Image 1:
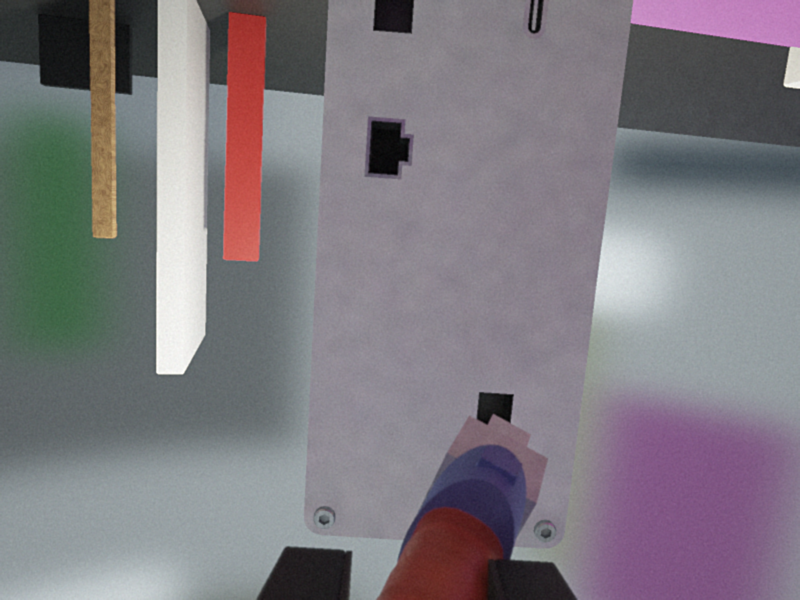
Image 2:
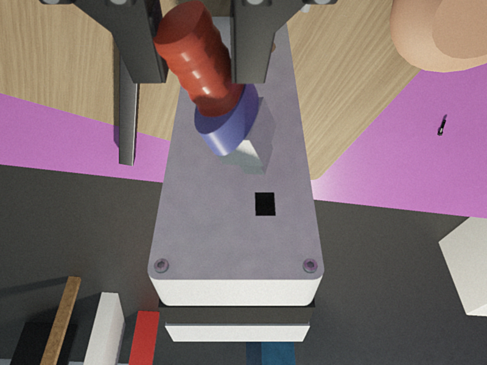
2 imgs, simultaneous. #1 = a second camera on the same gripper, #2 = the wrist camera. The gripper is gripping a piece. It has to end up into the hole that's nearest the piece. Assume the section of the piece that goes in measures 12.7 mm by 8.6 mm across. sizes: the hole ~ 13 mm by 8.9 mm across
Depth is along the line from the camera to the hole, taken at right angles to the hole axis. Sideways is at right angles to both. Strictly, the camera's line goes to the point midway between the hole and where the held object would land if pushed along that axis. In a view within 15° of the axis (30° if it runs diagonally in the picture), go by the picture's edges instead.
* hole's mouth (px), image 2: (265, 203)
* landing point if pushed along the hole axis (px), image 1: (482, 405)
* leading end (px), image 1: (500, 446)
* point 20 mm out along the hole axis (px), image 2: (267, 175)
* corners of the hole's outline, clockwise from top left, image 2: (254, 192), (274, 192), (275, 216), (255, 216)
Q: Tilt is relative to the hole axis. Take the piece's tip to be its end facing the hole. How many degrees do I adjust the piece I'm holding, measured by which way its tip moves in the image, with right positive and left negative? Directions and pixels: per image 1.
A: -21°
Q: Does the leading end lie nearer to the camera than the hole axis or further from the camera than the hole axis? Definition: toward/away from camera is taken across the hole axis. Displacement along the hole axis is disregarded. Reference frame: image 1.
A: nearer
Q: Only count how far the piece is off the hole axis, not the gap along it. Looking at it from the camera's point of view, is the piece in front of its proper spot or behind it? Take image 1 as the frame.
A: front
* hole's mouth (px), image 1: (493, 417)
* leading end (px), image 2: (259, 161)
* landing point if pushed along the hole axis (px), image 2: (257, 198)
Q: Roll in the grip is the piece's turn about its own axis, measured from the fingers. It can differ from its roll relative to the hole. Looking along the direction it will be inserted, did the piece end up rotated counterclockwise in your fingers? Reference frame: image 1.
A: No
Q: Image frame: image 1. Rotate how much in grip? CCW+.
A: +18°
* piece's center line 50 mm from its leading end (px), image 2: (203, 64)
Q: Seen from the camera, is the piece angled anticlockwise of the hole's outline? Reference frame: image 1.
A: No
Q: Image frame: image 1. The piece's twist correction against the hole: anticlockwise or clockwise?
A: The twist correction is anticlockwise.
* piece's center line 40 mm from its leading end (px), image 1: (447, 568)
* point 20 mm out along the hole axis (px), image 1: (509, 450)
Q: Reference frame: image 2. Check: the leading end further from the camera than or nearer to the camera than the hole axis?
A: further
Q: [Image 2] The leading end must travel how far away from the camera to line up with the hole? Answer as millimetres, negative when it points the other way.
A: -3
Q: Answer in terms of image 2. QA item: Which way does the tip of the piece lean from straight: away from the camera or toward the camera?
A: The tip leans 8° away from the camera.
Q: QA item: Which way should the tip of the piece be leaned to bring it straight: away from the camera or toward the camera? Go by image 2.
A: The tip should be leaned 8° toward the camera.
